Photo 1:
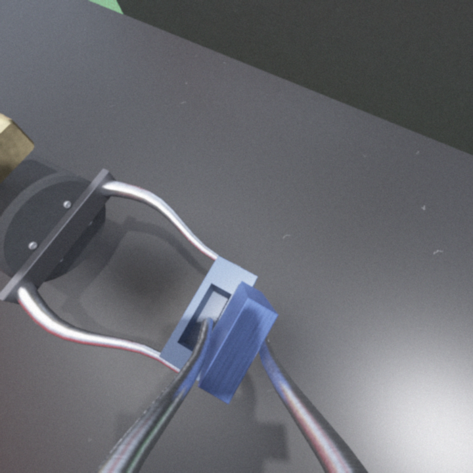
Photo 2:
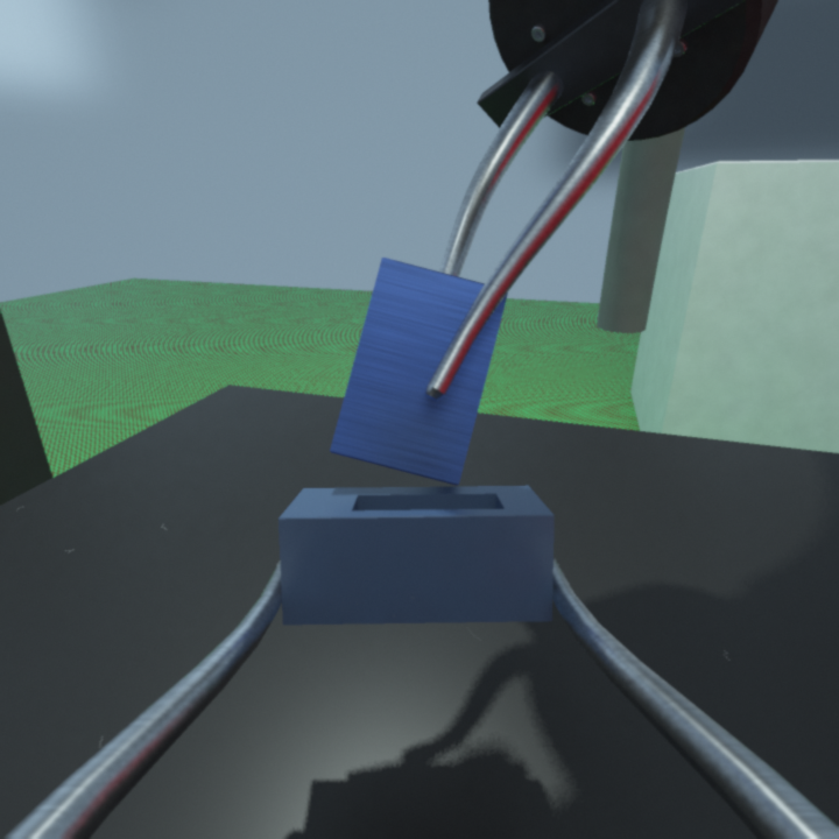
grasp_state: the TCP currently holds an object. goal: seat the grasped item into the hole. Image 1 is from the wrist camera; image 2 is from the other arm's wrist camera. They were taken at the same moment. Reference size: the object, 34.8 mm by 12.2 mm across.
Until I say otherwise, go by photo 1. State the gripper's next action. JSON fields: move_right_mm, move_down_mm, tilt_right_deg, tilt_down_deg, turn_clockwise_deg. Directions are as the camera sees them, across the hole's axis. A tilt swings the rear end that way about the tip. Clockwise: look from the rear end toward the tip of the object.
{"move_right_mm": -16.3, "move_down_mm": 0.9, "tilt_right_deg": -1, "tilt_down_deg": -18, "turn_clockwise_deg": -1}
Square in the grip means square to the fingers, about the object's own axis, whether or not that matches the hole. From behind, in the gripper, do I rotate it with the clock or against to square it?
against
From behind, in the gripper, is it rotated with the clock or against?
with
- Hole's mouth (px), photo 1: [205, 317]
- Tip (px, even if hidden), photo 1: [235, 315]
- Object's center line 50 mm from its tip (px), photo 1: [238, 347]
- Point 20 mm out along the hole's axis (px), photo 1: [201, 314]
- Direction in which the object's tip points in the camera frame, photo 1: [-0.02, 0.04, 1.00]
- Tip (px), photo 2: [394, 468]
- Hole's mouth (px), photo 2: [427, 501]
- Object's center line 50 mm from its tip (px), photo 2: [440, 292]
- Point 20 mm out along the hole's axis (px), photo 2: [426, 421]
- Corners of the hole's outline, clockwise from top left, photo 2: [357, 495], [496, 493], [504, 508], [351, 510]
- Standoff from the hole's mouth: 5.5 mm
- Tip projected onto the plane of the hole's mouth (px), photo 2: [395, 487]
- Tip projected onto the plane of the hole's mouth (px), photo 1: [235, 316]
